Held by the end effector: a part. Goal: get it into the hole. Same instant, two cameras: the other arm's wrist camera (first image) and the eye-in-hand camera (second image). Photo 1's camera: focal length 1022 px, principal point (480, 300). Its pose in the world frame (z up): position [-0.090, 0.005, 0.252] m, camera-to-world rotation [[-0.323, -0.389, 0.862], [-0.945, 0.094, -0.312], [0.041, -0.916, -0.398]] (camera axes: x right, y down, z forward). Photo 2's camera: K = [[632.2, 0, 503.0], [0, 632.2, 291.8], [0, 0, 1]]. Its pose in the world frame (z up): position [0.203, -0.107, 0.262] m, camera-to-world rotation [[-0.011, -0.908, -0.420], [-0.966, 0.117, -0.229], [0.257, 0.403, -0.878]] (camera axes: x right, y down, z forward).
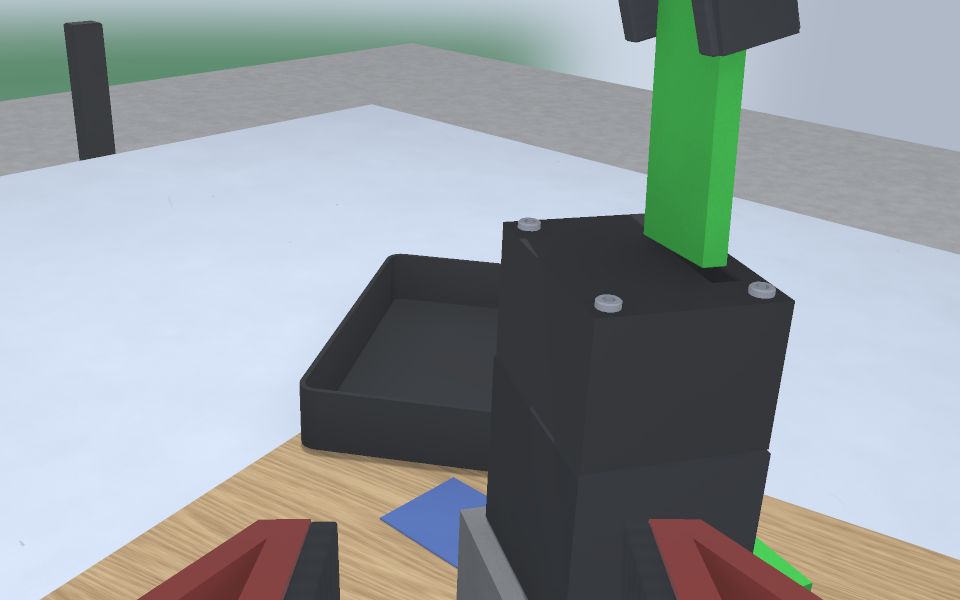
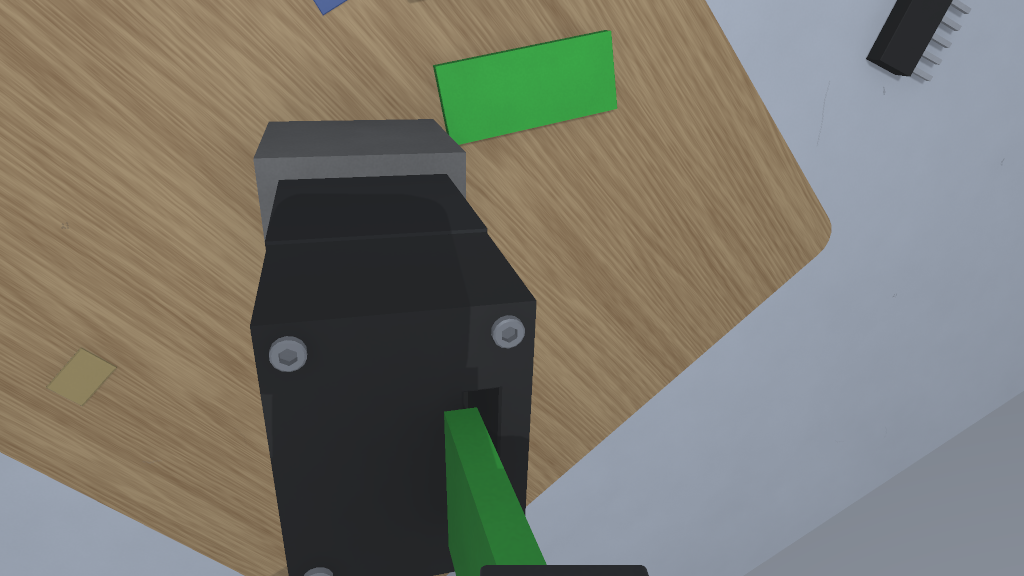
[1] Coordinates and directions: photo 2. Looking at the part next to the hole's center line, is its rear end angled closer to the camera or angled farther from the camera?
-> closer
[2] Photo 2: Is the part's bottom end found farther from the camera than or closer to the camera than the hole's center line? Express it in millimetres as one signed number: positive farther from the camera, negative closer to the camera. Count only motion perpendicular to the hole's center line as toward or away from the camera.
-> 1
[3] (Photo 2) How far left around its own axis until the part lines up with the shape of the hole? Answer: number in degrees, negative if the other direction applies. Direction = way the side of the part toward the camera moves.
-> 0
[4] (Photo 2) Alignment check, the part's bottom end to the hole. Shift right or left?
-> right
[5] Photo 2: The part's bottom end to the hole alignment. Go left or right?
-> right
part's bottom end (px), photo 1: (682, 249)
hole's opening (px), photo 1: (694, 257)
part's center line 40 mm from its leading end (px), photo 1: (695, 86)
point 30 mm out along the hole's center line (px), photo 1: (709, 140)
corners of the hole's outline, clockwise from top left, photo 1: (653, 236), (677, 234), (738, 280), (712, 282)
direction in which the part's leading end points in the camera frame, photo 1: [-0.01, 0.95, 0.32]
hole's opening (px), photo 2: (481, 458)
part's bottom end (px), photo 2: (462, 478)
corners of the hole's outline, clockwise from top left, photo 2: (464, 393), (499, 389), (496, 515), (464, 521)
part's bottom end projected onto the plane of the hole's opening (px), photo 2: (459, 469)
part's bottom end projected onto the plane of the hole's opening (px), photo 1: (681, 261)
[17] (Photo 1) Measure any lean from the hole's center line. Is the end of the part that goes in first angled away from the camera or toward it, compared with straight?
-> toward
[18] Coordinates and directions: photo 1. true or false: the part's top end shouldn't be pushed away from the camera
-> true
